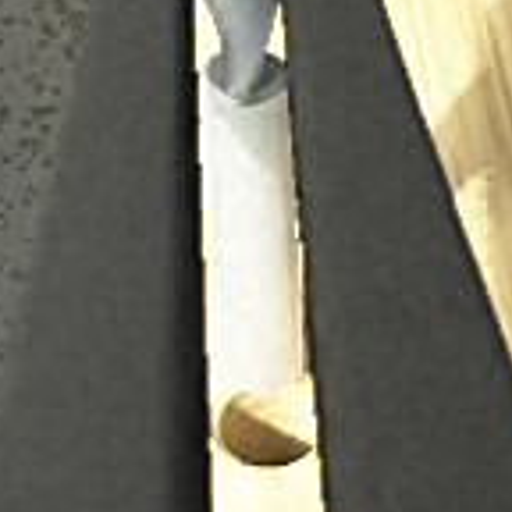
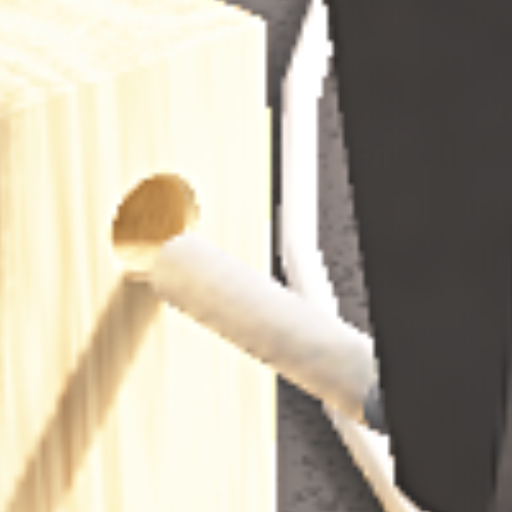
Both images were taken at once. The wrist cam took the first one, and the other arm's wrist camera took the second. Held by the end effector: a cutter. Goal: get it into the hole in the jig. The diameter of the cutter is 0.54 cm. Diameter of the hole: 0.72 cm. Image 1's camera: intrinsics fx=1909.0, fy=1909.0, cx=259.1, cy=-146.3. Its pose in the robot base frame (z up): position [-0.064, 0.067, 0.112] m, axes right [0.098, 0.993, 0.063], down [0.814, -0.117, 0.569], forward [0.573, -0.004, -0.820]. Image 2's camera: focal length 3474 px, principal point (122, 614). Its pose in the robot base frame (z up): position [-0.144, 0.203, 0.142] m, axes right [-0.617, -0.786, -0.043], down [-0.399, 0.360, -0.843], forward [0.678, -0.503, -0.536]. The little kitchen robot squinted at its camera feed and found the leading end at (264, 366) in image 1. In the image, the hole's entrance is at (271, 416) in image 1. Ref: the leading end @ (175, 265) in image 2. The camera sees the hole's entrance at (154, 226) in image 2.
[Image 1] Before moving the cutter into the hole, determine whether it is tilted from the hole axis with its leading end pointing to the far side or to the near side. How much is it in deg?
1° to the near side
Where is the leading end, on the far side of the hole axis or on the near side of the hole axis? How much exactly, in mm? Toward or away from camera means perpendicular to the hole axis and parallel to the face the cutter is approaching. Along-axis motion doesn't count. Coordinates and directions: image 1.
2.4 mm to the far side
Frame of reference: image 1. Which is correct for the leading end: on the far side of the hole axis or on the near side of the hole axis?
far side
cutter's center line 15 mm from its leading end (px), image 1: (252, 203)
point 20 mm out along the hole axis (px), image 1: (240, 202)
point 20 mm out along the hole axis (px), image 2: (333, 319)
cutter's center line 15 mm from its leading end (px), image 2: (300, 342)
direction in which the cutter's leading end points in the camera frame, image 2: [-0.58, -0.43, 0.69]
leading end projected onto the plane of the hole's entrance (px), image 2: (157, 255)
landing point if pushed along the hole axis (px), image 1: (267, 387)
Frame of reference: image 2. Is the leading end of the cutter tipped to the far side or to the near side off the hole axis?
far side
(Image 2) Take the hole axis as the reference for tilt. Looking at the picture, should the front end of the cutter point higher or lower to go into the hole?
lower
